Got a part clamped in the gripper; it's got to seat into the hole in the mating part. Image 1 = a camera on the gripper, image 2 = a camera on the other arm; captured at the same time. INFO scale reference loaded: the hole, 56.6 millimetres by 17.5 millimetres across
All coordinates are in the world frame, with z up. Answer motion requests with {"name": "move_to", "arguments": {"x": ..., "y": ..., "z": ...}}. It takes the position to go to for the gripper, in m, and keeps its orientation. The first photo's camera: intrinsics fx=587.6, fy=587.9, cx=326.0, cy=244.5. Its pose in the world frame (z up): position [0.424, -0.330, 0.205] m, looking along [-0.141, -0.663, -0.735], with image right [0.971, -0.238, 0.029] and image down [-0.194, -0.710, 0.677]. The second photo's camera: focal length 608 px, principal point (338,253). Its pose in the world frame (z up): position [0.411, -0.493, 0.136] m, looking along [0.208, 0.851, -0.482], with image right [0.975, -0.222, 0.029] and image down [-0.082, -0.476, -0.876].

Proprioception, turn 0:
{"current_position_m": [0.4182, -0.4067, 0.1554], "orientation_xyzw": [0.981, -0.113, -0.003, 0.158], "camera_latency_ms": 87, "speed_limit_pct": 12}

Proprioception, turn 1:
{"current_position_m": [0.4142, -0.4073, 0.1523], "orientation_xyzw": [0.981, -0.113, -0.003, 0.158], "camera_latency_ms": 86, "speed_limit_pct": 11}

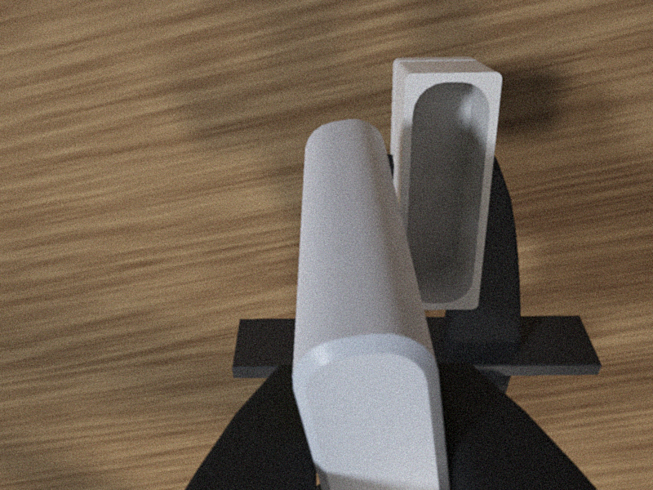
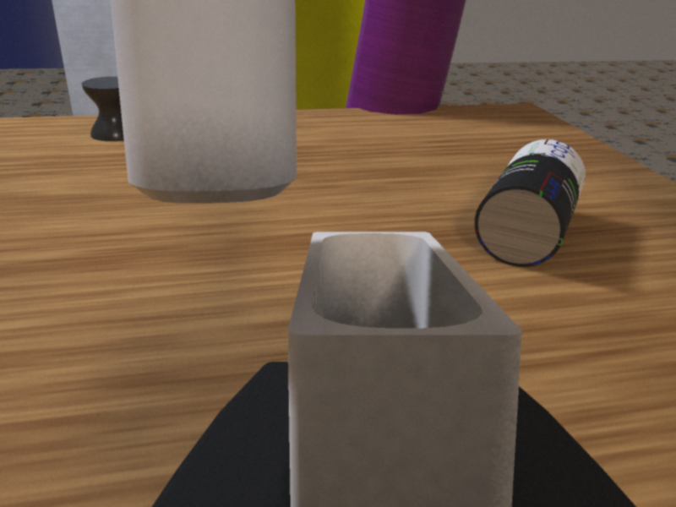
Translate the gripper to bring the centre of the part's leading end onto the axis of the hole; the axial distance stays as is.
{"name": "move_to", "arguments": {"x": 0.4355, "y": -0.4100, "z": 0.1522}}
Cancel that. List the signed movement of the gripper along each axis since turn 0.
[-0.0040, -0.0006, -0.0031]
